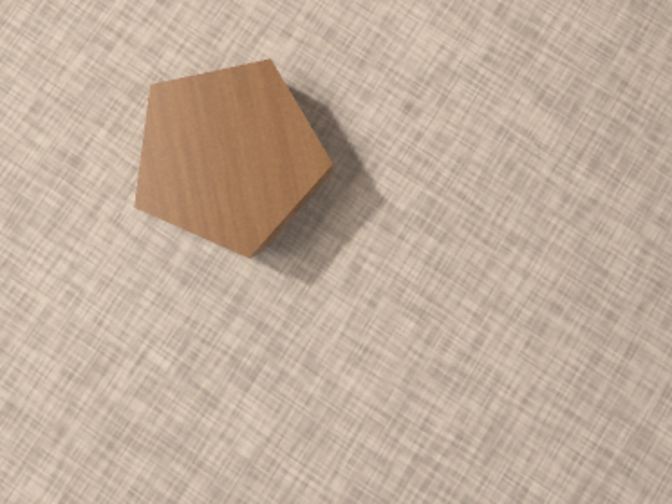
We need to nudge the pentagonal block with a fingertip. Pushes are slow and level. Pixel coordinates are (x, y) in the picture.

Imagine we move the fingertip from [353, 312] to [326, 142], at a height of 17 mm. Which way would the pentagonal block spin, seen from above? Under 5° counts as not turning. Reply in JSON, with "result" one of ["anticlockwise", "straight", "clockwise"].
{"result": "anticlockwise"}
